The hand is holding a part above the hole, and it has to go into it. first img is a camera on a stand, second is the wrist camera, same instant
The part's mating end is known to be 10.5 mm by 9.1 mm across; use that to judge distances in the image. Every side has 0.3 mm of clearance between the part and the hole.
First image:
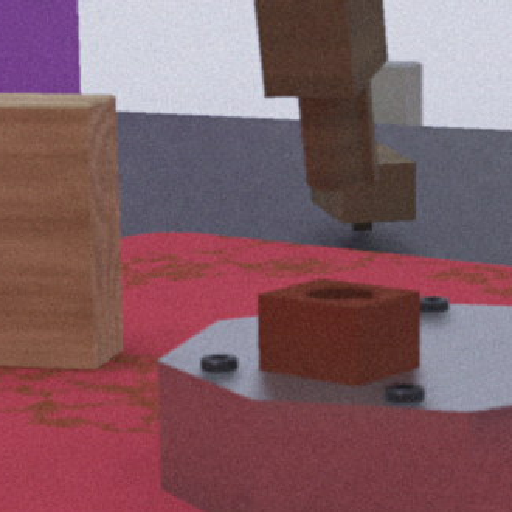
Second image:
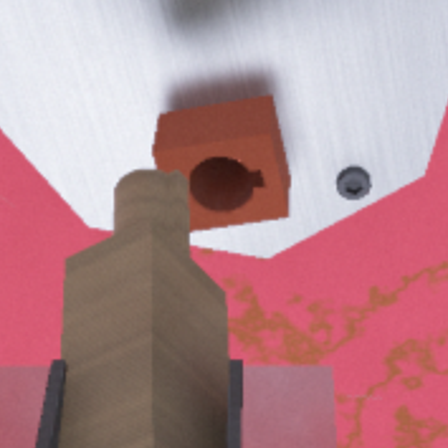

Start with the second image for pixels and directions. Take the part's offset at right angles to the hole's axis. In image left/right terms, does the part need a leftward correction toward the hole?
No
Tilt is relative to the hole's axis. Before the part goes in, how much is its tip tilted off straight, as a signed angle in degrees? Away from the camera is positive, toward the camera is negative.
-10°
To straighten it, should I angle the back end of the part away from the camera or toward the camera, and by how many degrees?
Toward the camera, 10 degrees
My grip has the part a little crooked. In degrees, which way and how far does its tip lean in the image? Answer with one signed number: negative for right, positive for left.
7°
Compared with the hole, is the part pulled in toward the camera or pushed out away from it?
Pulled in
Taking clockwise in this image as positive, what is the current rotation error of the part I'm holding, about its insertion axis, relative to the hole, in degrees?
-20°
